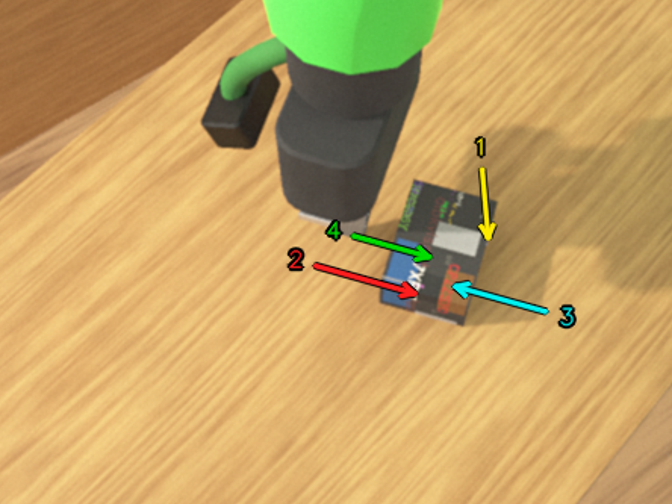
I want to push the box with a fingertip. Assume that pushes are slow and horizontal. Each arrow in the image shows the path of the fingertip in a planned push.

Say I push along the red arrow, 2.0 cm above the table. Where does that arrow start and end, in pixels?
From (315, 265) to (414, 293)

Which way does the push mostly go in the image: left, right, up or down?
right

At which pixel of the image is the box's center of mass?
(438, 252)

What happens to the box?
It slides, and turns counterclockwise by about 30° (seen from above).
